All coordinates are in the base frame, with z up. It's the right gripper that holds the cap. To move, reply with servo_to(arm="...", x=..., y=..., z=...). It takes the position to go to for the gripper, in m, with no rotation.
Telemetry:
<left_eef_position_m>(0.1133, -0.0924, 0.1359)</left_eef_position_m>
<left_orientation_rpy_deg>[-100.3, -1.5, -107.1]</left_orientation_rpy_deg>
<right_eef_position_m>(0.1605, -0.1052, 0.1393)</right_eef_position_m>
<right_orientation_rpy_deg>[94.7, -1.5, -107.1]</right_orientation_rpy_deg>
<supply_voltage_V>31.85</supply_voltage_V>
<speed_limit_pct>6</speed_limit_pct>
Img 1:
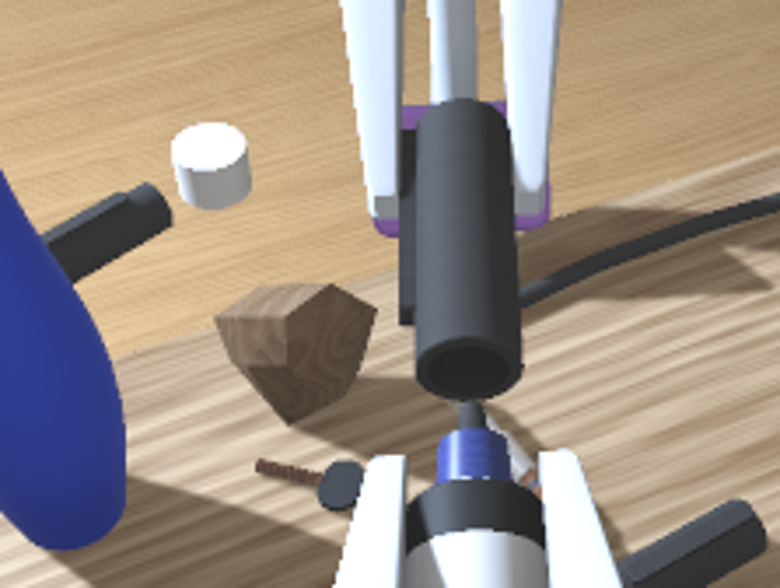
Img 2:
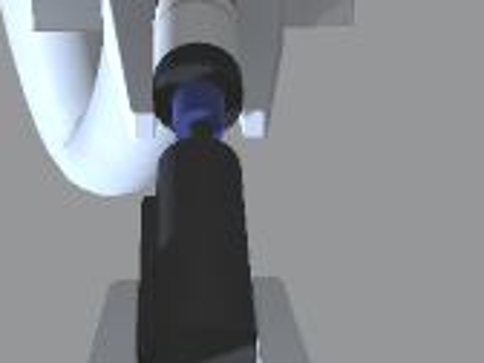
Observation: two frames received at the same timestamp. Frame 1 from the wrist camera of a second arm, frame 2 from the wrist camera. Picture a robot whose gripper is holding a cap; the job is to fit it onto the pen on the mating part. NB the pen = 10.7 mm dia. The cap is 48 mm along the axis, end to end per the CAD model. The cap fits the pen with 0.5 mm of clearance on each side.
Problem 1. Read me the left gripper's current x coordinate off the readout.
0.1133 m
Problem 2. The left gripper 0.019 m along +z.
servo_to(arm="left", x=0.1133, y=-0.0924, z=0.1549)
